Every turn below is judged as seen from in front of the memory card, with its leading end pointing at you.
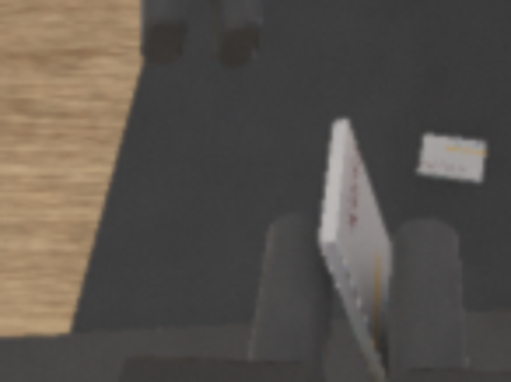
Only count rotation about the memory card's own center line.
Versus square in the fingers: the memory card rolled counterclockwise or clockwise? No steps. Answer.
Clockwise
